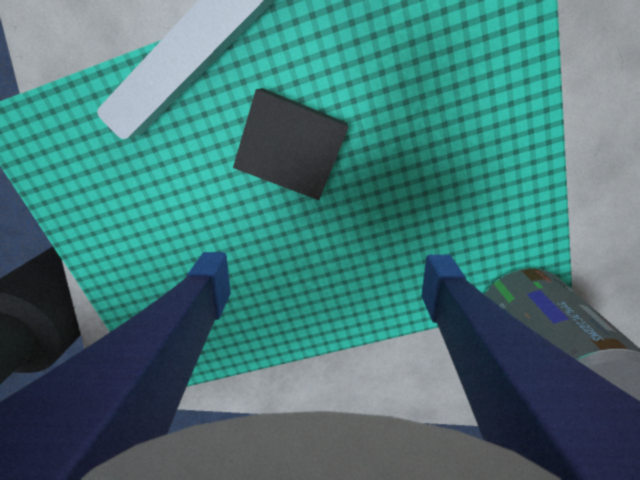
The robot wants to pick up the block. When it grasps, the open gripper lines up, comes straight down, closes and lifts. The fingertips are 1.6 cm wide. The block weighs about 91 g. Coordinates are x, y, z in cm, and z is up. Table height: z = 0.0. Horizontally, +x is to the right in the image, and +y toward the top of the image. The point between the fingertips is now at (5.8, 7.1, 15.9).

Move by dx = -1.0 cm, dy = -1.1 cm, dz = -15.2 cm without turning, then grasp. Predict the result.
It slips out as the fingers close.

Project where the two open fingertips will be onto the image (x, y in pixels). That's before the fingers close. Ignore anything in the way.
(266, 190) and (362, 191)

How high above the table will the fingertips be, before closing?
0.7 cm
